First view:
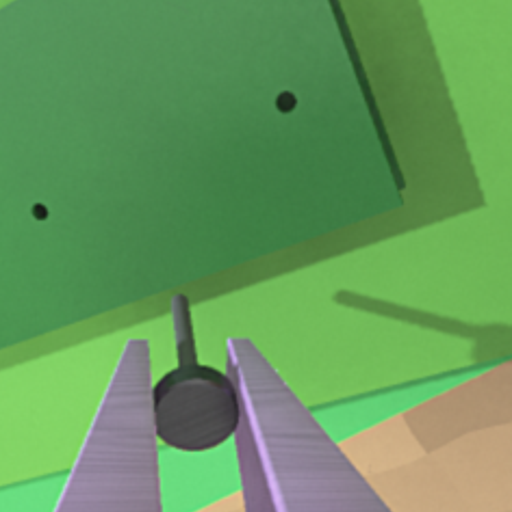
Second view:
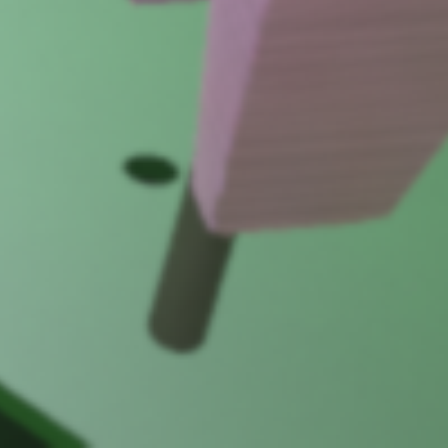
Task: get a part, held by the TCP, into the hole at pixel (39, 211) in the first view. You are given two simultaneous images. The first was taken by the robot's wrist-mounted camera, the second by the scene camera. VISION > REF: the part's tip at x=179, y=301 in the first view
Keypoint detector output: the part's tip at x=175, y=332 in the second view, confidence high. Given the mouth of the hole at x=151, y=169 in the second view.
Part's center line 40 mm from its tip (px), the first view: x=192, y=399
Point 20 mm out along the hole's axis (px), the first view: x=5, y=242
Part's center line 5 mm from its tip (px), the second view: x=189, y=285
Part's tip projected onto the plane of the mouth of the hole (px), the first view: x=193, y=279

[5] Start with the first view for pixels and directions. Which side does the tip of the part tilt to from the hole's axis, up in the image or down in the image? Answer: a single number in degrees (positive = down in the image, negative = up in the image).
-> 0

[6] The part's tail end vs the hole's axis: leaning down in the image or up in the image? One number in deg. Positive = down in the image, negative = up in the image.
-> 0

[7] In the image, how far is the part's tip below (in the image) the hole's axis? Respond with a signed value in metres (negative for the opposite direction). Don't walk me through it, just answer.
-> 0.0120

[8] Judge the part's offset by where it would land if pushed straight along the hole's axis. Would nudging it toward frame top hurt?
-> No

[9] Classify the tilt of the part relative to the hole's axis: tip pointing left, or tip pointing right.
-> Left

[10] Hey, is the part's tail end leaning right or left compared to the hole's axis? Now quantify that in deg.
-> Right, 18°

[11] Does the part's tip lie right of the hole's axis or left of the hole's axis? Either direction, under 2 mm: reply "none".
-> Right

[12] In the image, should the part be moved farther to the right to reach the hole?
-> No

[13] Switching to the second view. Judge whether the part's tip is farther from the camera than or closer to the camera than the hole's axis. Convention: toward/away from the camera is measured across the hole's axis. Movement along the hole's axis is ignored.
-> Closer

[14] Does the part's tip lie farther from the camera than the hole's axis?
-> No
